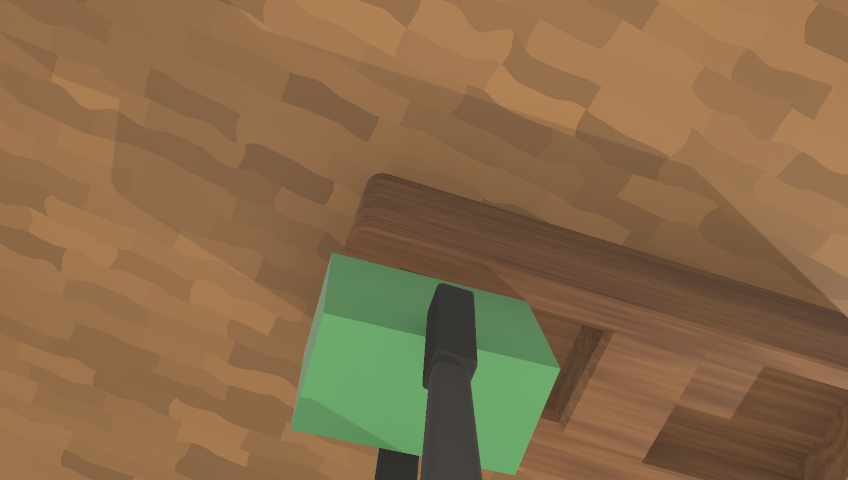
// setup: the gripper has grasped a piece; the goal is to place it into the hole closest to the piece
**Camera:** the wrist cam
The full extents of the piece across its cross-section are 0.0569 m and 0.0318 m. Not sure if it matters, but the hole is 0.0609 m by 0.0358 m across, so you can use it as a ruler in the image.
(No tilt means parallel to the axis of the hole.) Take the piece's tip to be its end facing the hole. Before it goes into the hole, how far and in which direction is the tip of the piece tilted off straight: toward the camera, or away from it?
4° away from the camera
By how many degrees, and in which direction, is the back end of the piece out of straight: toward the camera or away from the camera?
4°, toward the camera
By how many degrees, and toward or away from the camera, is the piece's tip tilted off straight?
4 degrees, away from the camera.
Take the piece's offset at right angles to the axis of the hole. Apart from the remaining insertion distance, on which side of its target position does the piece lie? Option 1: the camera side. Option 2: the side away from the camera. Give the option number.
1
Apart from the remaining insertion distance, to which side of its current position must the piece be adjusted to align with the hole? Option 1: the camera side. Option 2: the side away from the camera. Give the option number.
2
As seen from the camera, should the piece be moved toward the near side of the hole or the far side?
far
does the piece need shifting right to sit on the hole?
yes
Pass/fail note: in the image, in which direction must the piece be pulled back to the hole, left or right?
Right
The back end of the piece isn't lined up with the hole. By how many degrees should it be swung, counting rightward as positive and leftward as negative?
-7°
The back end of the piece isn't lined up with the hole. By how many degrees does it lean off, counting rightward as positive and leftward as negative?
+7°
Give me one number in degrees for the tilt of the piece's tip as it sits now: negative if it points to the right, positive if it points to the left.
+7°
